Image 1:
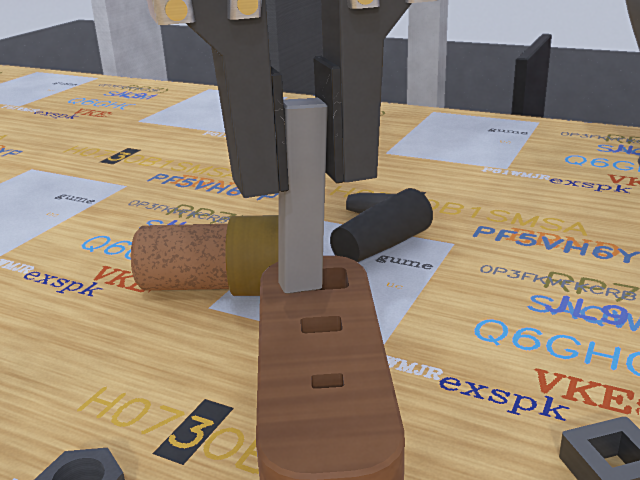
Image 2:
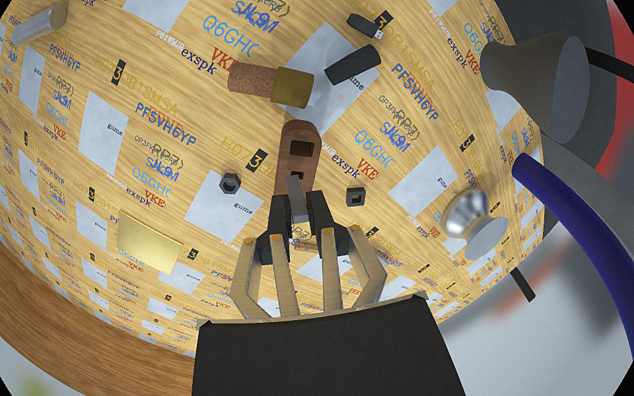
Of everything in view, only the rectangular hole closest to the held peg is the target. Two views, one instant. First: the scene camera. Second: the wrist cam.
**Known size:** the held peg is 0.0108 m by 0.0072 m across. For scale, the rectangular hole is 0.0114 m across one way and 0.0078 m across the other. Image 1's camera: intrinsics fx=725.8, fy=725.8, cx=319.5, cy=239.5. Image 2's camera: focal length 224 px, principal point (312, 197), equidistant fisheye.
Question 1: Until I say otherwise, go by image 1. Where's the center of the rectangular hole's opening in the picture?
(321, 324)
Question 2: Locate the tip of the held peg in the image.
(300, 286)
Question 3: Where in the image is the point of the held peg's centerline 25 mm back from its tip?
(301, 202)
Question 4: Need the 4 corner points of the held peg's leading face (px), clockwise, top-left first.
(280, 283), (313, 279), (320, 289), (286, 294)
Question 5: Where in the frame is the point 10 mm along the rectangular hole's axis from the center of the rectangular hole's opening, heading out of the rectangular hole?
(319, 293)
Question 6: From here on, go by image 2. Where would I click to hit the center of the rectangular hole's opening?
(297, 175)
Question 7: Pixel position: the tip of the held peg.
(292, 178)
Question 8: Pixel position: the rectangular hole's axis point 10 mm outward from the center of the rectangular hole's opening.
(297, 181)
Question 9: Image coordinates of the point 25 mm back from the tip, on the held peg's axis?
(295, 195)
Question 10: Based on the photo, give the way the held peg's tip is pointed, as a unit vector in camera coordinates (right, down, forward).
[-0.18, -0.57, 0.80]
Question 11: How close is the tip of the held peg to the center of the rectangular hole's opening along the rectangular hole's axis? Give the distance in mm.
11.2 mm
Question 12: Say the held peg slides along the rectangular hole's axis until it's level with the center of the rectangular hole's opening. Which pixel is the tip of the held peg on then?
(291, 172)
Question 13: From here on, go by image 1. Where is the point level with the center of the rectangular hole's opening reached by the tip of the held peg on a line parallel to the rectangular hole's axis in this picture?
(302, 320)
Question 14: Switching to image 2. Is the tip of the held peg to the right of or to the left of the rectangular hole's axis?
left
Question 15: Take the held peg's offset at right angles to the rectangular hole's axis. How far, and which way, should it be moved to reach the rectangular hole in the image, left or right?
4.5 mm right
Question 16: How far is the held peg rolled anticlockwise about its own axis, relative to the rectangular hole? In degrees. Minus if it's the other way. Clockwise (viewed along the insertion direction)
+14
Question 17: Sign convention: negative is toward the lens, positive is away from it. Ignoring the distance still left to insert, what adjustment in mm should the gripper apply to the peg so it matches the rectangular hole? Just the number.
3.5
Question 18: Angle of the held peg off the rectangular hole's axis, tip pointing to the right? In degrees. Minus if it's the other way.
-4
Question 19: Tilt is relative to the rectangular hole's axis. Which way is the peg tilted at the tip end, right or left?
Left
